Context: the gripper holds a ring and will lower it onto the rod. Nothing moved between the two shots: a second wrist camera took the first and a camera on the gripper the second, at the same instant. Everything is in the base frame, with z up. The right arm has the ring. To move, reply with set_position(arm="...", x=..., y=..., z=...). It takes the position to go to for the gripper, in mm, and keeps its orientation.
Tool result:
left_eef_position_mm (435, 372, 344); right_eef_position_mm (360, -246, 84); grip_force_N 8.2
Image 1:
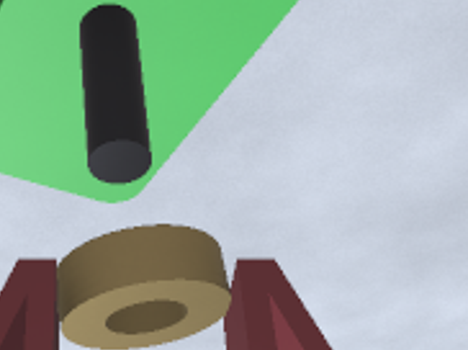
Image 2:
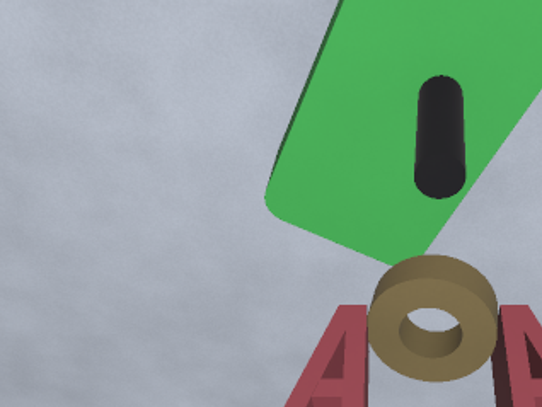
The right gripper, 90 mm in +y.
set_position(arm="right", x=360, y=-156, z=84)

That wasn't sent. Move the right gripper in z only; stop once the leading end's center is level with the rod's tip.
set_position(arm="right", x=360, y=-246, z=57)
